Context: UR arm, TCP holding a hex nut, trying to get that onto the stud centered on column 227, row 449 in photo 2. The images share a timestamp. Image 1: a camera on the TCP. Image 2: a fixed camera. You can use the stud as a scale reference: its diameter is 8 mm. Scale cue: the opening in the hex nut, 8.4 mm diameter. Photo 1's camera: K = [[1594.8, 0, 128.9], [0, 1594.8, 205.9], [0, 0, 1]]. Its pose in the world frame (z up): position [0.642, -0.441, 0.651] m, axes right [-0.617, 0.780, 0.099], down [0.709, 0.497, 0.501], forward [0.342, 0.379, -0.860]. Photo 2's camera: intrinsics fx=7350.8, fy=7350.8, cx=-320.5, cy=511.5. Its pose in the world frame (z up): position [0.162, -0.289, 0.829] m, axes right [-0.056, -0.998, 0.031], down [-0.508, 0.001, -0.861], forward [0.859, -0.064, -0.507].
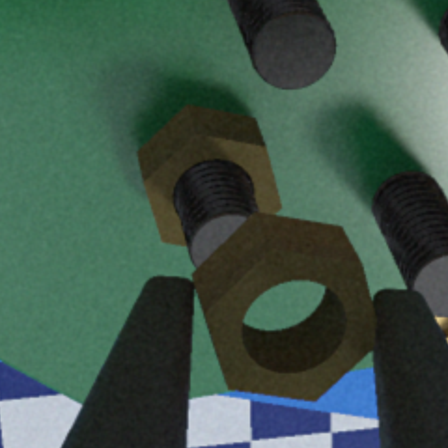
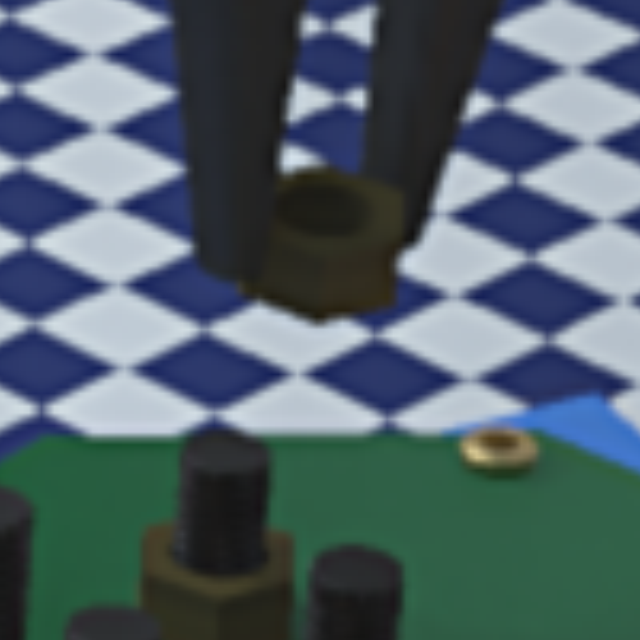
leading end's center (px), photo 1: (276, 285)
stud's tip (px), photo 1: (228, 247)
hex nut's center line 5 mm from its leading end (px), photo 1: (289, 316)
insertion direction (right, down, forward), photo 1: [-0.10, -0.50, 0.86]
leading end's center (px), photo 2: (315, 279)
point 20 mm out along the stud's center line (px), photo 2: (244, 239)
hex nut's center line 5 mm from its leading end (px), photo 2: (321, 228)
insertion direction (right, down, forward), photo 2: [-0.03, 0.86, 0.51]
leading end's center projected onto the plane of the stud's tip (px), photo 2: (297, 492)
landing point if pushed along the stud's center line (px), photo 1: (237, 168)
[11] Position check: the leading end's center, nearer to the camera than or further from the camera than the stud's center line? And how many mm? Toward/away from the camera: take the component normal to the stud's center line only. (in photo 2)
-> nearer, 6.2 mm
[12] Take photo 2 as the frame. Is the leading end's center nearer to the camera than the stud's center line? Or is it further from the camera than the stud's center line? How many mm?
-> nearer, 6.2 mm
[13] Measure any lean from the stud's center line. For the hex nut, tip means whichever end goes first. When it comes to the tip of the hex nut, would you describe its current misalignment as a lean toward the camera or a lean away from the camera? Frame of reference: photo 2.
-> Away
